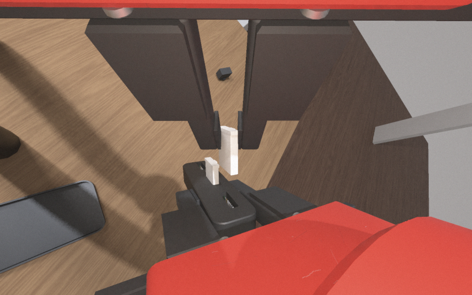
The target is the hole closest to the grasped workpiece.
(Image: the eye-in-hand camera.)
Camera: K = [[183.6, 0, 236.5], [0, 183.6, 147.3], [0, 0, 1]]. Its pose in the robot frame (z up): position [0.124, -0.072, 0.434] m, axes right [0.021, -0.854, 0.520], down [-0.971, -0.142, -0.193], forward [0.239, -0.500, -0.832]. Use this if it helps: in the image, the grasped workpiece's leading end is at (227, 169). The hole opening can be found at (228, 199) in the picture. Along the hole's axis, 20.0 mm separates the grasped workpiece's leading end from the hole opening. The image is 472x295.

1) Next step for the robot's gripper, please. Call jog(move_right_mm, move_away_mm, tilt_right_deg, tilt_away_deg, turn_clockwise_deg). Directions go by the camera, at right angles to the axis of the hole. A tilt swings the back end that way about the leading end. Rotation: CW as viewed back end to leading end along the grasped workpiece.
jog(0.0, 0.0, 0, 0, 0)

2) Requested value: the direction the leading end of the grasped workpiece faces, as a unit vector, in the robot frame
[-0.88, -0.26, -0.40]

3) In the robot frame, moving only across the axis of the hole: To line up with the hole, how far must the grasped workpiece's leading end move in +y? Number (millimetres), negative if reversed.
0

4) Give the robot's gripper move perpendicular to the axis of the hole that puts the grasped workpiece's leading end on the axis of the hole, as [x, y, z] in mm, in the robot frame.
[0.0, 0.0, 0.0]

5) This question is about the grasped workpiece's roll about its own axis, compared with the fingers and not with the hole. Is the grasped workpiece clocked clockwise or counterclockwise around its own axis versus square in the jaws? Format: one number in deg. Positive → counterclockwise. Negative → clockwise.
+25

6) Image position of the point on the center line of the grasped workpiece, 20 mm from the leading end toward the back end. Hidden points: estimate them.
(227, 136)

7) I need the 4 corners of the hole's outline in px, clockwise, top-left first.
(219, 192), (226, 191), (239, 206), (230, 208)

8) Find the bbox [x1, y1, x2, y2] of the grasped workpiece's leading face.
[218, 163, 238, 175]

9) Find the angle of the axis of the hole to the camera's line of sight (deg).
59 deg

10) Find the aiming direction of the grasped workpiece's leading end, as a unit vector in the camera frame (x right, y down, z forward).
[0.00, 0.97, 0.26]

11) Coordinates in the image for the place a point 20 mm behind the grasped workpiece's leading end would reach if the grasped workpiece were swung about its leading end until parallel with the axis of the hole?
(227, 136)

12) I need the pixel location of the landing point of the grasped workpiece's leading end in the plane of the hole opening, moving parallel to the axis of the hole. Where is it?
(228, 199)

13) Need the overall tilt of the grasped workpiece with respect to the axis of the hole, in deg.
0 deg
